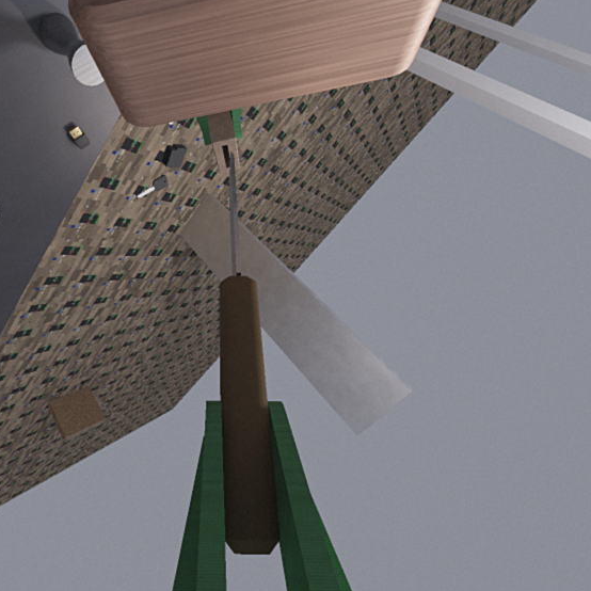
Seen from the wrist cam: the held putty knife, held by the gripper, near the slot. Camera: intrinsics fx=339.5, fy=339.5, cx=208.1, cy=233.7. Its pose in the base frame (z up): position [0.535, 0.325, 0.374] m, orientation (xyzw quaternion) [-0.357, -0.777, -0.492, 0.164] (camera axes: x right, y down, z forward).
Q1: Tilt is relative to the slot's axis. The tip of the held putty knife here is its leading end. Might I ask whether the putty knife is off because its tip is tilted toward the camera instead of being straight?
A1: No

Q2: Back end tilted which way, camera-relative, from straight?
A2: Toward the camera.

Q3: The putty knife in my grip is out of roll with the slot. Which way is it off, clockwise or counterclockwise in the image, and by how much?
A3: Clockwise, by 10°.

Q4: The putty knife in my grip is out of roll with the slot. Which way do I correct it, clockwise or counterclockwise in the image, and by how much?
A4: Counterclockwise, by 10°.

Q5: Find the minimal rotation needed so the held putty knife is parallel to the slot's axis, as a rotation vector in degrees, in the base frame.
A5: [-18, -1, 11]

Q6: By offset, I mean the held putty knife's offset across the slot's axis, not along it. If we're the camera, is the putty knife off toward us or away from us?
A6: toward us

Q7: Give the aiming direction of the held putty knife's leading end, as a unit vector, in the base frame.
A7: [-0.50, 0.37, -0.79]

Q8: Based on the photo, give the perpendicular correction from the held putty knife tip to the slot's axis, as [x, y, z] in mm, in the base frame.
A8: [4.2, 14.6, -2.6]

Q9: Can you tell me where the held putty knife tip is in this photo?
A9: (230, 160)

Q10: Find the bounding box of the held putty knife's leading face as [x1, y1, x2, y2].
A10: [229, 151, 232, 169]

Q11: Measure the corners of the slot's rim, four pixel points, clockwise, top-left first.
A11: (221, 145), (227, 144), (231, 167), (226, 168)

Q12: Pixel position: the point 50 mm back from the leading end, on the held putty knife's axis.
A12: (235, 260)

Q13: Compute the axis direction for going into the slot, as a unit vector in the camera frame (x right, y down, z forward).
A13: [-0.15, -0.93, 0.34]

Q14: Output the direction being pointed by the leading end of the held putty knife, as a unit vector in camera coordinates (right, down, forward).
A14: [0.01, -0.77, 0.64]

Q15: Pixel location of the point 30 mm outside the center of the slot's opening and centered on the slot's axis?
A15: (238, 215)

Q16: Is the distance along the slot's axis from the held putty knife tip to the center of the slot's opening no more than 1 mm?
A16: no

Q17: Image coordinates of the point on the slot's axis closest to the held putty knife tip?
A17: (231, 179)

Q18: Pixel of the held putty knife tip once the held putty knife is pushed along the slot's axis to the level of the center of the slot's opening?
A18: (225, 137)
